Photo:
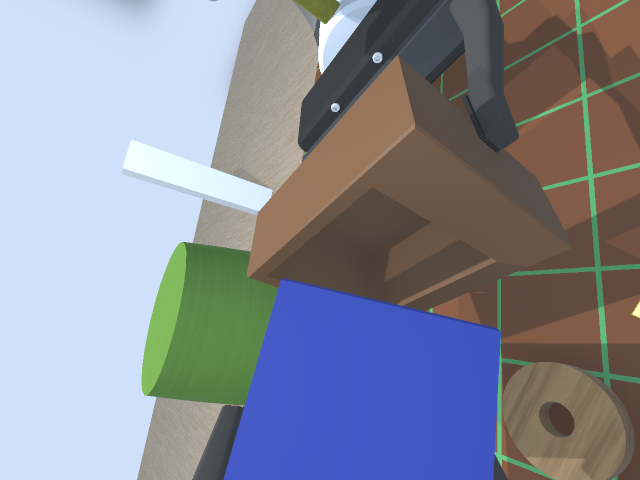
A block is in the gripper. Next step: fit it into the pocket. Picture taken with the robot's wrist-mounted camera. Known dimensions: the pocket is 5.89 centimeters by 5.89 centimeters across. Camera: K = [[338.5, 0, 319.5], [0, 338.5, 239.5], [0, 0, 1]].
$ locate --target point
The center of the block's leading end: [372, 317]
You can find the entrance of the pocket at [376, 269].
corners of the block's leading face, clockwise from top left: [284, 278], [496, 328], [430, 342], [298, 310]
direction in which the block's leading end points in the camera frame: [0.23, -0.91, 0.34]
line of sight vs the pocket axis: 58.0°
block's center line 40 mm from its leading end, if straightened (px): [383, 455]
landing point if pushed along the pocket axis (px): [369, 273]
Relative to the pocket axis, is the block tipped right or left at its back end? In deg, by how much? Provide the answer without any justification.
left, 14.9°
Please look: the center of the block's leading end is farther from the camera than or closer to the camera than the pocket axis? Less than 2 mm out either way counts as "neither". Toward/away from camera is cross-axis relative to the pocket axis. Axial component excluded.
farther
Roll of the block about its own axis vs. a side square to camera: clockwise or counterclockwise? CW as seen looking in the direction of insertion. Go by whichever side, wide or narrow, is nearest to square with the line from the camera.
clockwise
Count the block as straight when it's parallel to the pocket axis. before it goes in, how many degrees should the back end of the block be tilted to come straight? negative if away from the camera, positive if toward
+14.3°
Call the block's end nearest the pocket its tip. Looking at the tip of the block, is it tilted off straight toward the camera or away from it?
Toward
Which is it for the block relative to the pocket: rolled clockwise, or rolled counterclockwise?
counterclockwise
